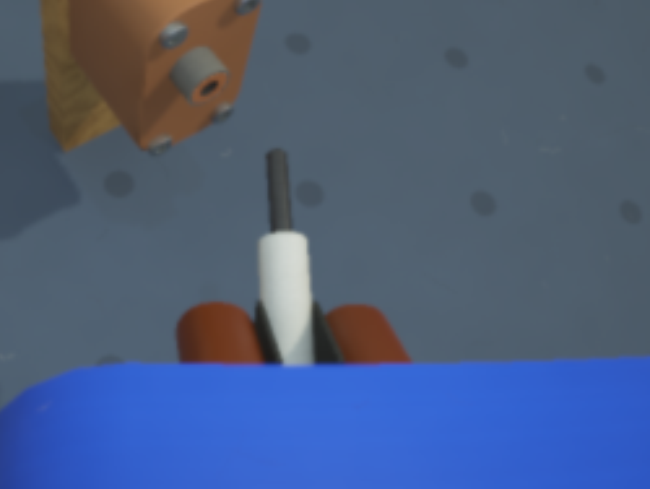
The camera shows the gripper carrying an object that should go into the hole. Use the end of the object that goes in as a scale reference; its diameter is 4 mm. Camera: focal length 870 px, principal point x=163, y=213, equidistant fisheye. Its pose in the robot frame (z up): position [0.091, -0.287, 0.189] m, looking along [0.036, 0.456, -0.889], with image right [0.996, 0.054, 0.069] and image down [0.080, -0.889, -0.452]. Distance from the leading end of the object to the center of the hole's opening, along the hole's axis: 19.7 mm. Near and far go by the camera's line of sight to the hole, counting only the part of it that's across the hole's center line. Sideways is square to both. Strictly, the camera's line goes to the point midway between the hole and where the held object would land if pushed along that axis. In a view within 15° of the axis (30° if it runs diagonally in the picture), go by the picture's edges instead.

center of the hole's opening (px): x=209, y=88
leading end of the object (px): x=276, y=152
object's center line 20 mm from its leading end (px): x=282, y=252
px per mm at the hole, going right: 5.1
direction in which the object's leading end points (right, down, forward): [0.00, -0.91, 0.42]
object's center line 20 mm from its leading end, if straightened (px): x=341, y=235
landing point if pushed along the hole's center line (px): x=215, y=76
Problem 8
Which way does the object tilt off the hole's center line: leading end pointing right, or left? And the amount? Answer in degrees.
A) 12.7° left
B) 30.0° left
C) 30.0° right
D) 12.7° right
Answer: C
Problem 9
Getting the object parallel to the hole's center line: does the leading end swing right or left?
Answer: left
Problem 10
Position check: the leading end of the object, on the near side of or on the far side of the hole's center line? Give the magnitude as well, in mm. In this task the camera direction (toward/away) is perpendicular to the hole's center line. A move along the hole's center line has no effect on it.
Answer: 2.2 mm to the near side
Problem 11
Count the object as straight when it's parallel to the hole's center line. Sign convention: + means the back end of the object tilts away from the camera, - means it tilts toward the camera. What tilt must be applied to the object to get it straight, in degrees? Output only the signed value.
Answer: +14.1
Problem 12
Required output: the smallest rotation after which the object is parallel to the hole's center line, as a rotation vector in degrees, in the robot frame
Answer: [-2, -1, 33]
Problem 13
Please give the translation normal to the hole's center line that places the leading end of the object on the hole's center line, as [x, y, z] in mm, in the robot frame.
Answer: [-0.9, -0.6, -3.1]
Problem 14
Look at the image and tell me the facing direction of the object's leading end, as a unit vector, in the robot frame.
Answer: [-0.06, 1.00, 0.04]
